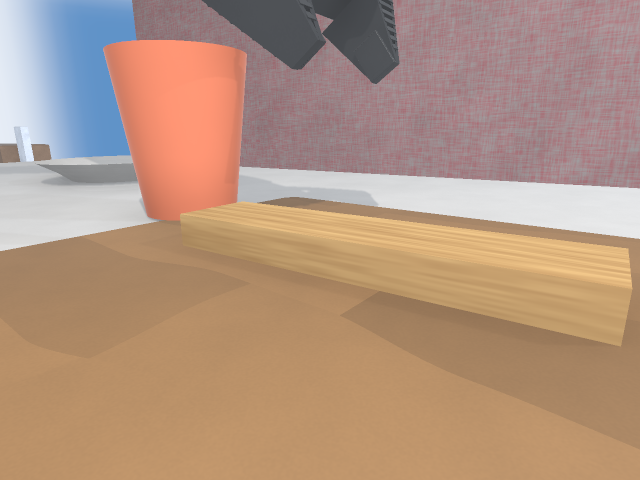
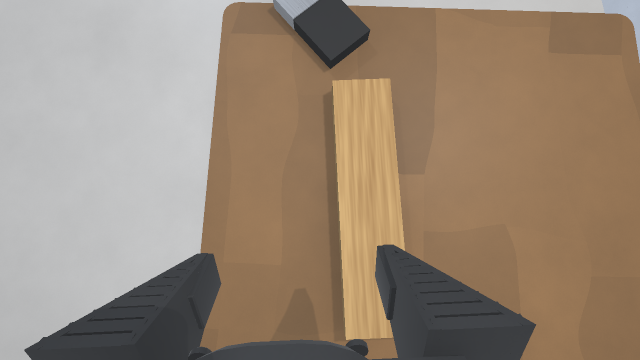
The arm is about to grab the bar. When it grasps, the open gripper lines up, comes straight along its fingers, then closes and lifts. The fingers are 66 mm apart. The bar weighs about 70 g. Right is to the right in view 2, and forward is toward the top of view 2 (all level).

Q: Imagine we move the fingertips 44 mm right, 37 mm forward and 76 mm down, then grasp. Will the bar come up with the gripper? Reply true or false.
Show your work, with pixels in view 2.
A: Open fingertips: (321, 197) and (413, 192)
Their height above the table: 8 mm
Way in: clear.
The fingers overlap it by 15 mm from their tips.
Width at the pads: 41 mm
Once gripped, the pads press on it head-on.
Weight: about 70 g
Center of mass: (367, 200)
The pads can hold that.
Answer: true

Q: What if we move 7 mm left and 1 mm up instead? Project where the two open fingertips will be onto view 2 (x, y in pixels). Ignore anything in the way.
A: (199, 268) and (358, 261)

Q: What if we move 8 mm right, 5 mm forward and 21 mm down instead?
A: (249, 250) and (383, 243)

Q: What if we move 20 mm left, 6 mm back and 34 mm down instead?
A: (203, 269) and (326, 263)

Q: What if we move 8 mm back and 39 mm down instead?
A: (242, 272) and (362, 266)
